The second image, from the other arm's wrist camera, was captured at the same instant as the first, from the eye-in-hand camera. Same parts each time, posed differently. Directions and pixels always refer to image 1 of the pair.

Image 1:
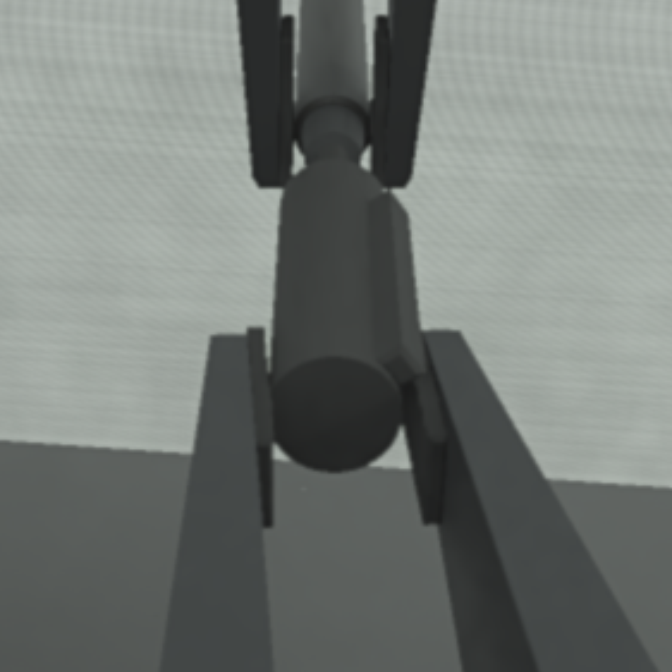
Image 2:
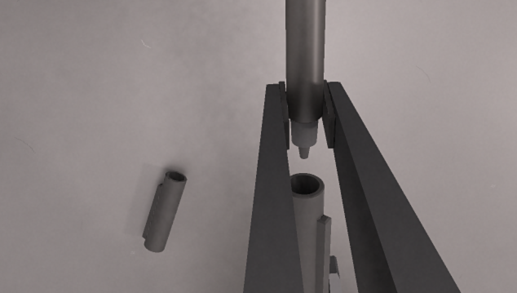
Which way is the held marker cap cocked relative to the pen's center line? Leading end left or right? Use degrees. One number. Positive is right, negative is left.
0.0
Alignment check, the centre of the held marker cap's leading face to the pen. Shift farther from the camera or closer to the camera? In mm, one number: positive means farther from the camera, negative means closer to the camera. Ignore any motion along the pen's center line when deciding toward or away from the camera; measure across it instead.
0.2
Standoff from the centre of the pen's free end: 8.7 mm

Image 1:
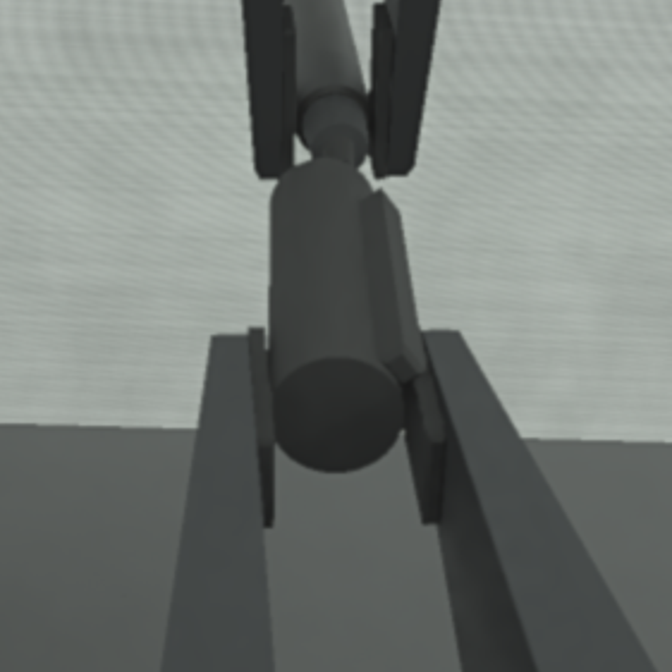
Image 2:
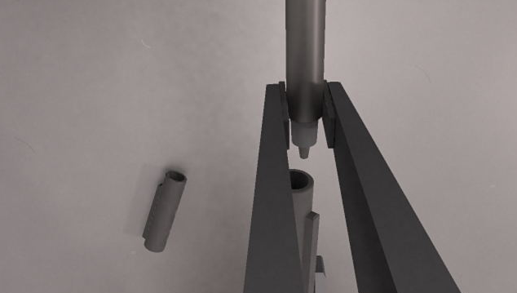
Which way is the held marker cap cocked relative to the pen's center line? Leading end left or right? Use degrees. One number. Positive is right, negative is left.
2.2
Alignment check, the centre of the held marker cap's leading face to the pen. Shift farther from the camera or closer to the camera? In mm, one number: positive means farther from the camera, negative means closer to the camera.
-0.1
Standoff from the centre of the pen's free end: 7.7 mm

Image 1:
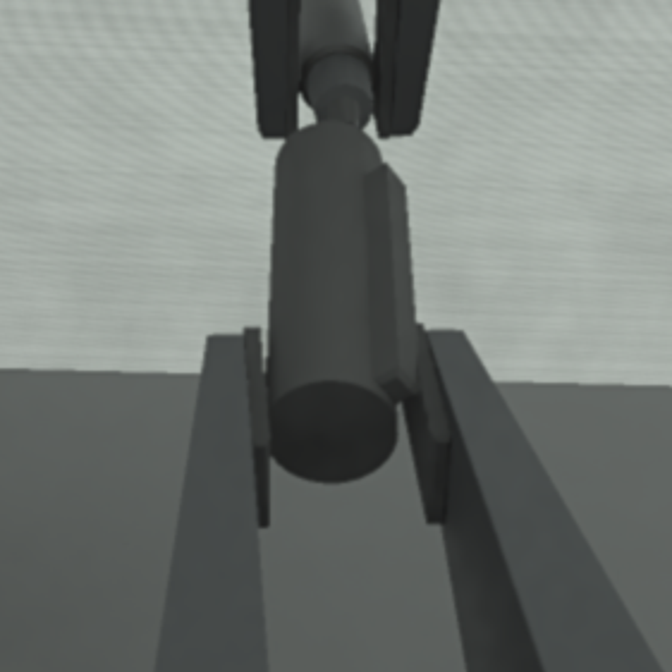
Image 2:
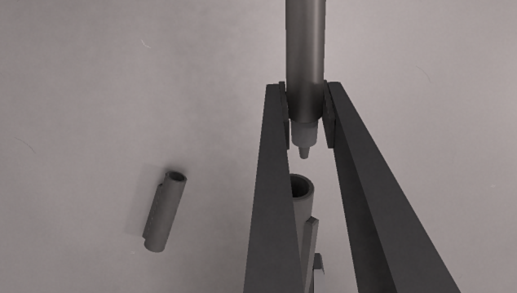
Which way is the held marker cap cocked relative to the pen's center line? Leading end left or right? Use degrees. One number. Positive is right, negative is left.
4.5
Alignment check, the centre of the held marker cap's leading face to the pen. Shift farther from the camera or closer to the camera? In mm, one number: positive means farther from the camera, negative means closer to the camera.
0.9
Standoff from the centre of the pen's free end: 9.1 mm

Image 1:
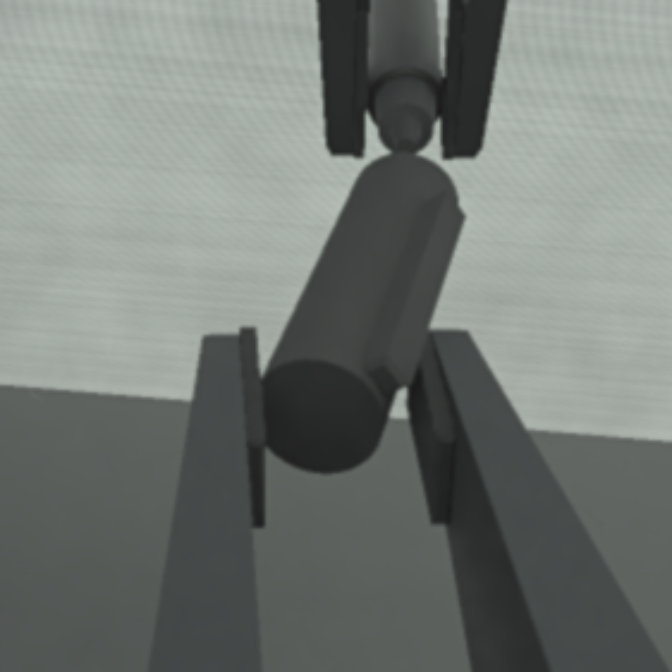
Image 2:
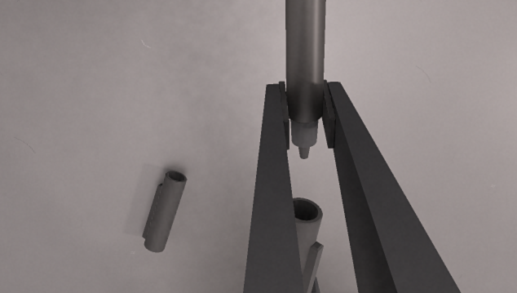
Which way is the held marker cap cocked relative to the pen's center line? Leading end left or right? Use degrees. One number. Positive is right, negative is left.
10.1
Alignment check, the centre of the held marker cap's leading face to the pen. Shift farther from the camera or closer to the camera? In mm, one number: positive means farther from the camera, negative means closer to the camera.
1.3
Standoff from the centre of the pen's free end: 16.4 mm
